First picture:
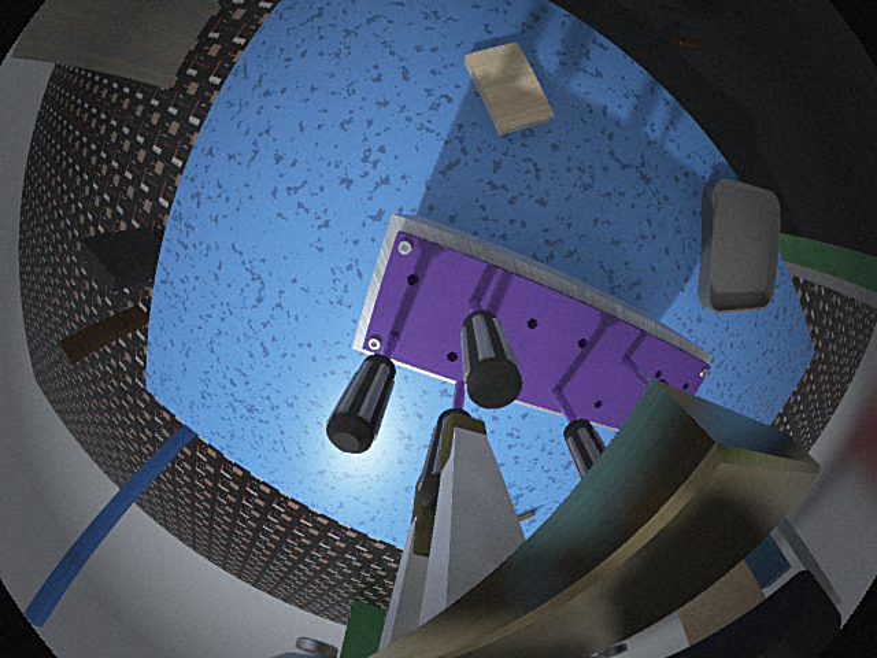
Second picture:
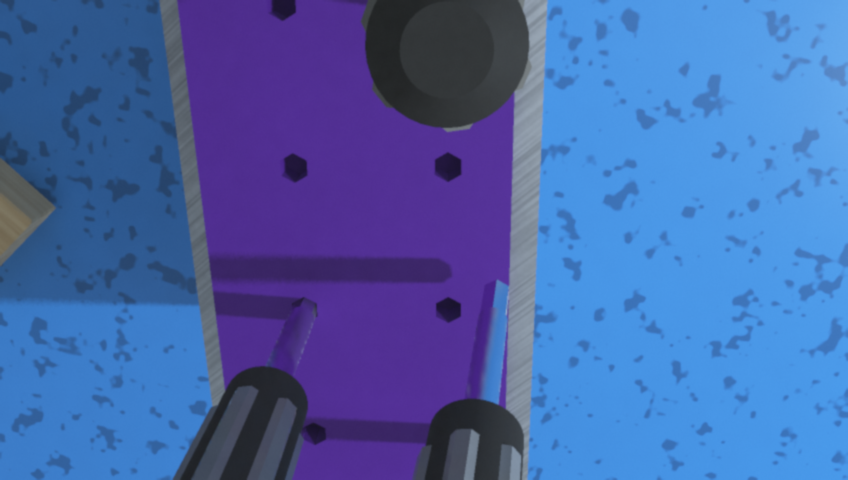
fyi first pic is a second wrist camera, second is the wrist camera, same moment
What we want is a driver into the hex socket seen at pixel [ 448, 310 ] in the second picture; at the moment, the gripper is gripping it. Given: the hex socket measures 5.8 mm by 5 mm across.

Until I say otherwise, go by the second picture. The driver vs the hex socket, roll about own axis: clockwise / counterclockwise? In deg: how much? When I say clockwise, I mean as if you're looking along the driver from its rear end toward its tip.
0°

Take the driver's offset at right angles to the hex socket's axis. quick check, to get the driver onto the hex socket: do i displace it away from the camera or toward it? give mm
away from the camera, 7 mm

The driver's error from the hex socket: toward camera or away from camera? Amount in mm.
Toward camera, 7 mm.

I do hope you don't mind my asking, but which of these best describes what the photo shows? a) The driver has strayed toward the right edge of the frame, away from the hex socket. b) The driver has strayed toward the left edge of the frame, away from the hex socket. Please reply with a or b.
a

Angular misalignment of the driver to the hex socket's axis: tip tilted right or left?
right

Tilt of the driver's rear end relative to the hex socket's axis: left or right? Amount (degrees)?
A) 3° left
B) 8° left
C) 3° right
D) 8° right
B

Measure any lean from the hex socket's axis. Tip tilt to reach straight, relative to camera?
6° away from the camera.
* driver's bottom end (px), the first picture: (460, 384)
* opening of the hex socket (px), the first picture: (452, 356)
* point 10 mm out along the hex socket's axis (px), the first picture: (452, 366)
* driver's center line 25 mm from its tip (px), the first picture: (457, 406)
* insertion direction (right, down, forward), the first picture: [0.05, -0.33, 0.94]
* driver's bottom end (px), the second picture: (496, 290)
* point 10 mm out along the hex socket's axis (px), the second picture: (448, 333)
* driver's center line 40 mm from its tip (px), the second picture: (476, 436)
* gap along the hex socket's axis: 7 mm
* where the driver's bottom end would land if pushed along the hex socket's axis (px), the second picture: (494, 275)
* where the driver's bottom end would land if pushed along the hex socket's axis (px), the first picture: (460, 377)

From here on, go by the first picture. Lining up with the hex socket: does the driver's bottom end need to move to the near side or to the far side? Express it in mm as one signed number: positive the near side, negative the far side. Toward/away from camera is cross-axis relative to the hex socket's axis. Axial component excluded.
11

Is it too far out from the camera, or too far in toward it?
Too far out from the camera, 11 mm.

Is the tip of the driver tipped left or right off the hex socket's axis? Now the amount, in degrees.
right, 3°

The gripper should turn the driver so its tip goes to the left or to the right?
So the tip goes to the left.
